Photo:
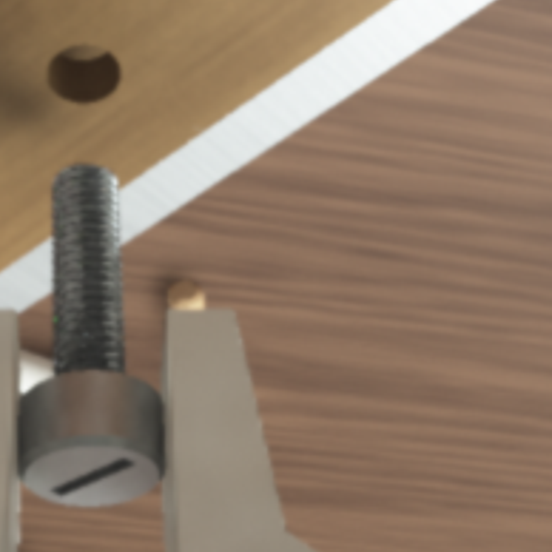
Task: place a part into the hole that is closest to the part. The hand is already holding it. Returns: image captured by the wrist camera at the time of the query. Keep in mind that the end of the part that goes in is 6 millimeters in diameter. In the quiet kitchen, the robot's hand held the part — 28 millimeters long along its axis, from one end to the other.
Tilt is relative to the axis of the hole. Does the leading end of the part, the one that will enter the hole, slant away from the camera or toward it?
toward
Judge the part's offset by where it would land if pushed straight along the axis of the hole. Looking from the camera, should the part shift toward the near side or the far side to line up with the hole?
Near side
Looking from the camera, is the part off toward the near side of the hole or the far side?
Far side
